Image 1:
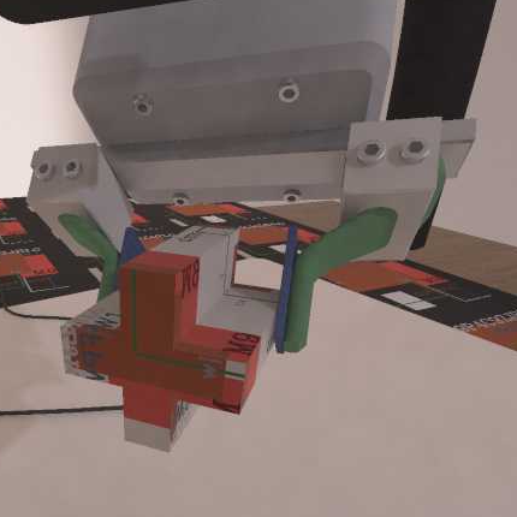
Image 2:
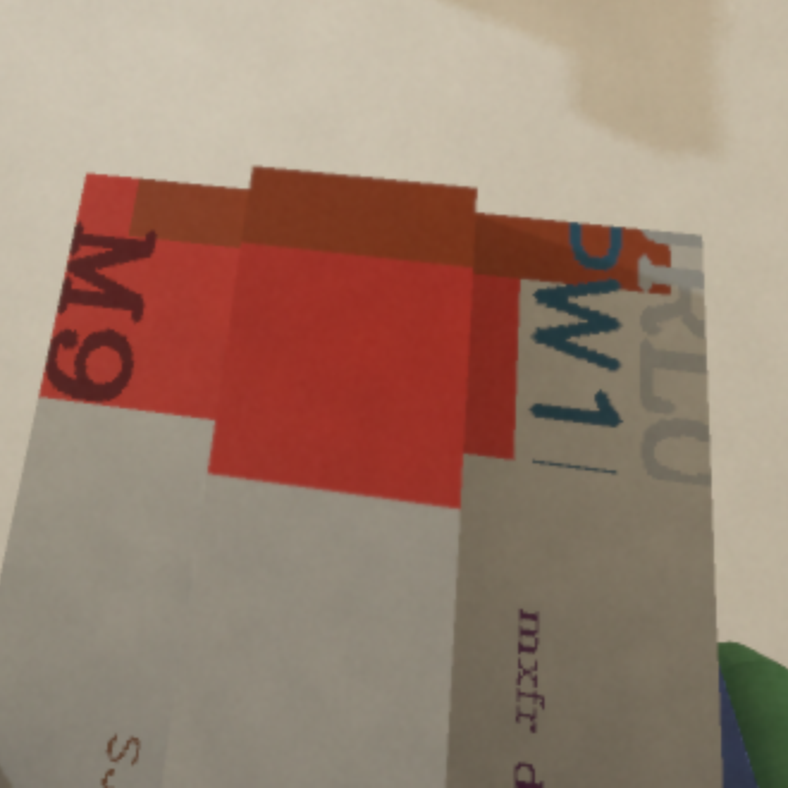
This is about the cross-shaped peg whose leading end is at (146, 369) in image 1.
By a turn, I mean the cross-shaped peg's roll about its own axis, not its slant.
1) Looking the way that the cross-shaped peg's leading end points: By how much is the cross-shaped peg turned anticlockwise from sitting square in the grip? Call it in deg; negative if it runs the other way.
+5
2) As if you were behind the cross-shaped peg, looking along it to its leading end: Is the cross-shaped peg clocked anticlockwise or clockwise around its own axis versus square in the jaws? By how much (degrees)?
anticlockwise, 5°
